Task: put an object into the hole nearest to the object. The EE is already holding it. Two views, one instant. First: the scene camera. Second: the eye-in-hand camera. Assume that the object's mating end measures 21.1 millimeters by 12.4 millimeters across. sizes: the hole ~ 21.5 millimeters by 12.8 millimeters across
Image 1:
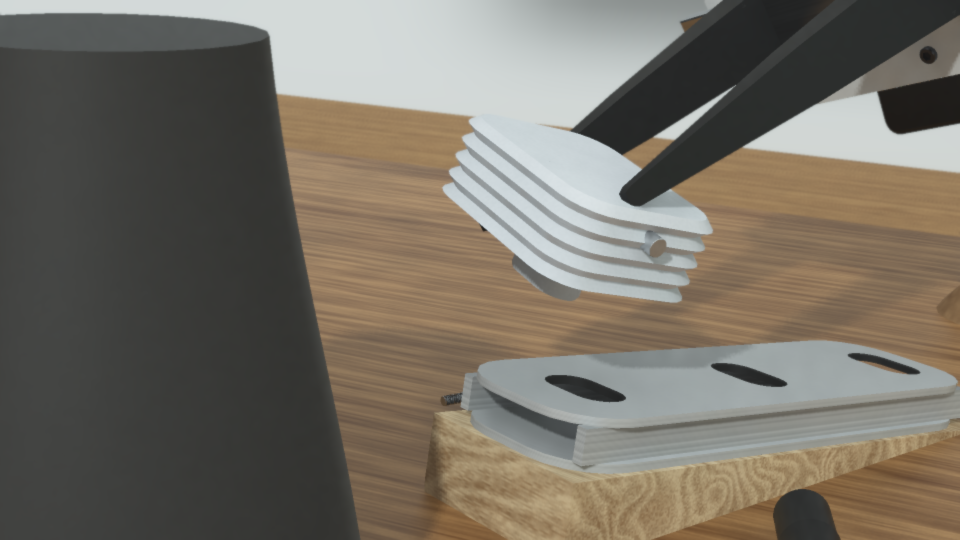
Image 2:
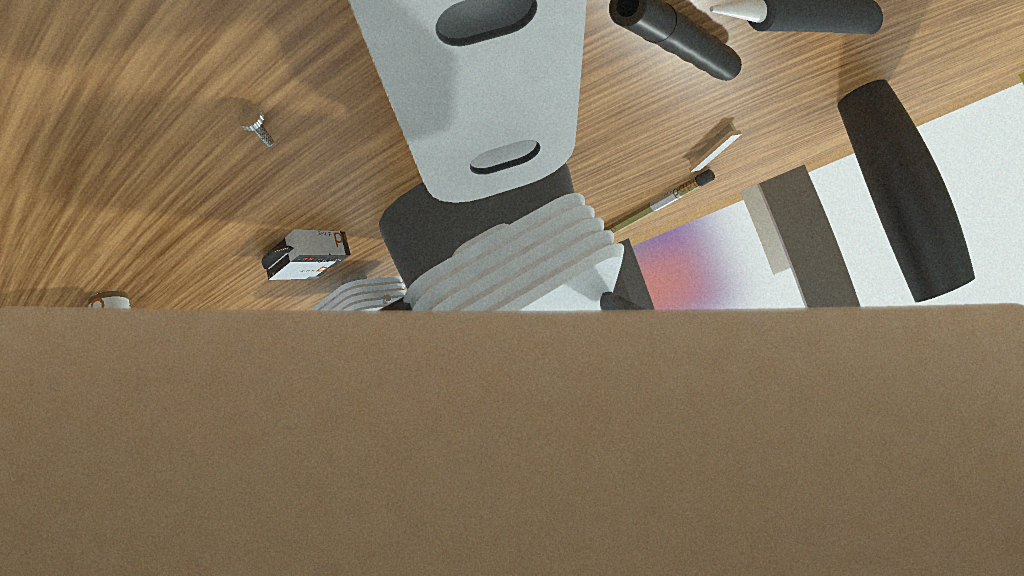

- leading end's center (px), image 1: (543, 281)
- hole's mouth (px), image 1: (584, 388)
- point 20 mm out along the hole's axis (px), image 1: (597, 307)
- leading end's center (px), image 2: (481, 244)
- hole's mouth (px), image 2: (505, 157)
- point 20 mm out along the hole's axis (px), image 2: (526, 214)
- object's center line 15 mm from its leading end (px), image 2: (508, 283)
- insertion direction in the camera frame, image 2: [-0.31, -0.90, 0.30]
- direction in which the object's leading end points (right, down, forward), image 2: [-0.53, -0.77, 0.37]
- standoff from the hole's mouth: 22.8 mm
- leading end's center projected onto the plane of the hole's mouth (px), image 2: (460, 179)
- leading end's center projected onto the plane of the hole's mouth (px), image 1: (530, 371)

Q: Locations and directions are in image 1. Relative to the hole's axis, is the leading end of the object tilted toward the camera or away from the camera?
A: away

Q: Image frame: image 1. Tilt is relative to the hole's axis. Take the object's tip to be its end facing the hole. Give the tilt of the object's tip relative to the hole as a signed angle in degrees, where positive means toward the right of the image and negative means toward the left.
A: -14°

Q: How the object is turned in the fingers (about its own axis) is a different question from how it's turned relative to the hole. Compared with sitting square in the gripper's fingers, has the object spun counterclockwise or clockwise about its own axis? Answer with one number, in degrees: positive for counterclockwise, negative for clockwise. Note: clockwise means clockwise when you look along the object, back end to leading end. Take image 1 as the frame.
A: 3

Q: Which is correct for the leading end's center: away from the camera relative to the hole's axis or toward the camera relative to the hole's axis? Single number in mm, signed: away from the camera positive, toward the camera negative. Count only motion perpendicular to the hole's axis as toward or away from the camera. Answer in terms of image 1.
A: 7.5

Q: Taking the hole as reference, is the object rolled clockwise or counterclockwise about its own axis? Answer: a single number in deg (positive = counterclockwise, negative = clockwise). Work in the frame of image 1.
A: -3

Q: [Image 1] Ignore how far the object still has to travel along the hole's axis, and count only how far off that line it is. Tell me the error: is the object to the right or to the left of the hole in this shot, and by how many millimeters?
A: To the left, 13.6 millimeters

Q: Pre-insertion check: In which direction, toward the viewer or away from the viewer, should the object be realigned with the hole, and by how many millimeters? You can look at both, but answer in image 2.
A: Toward the viewer, 3.7 mm

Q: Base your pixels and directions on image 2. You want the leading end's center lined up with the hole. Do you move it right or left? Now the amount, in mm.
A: right, 15.1 mm

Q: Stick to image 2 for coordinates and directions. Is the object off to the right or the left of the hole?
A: It's off to the left.
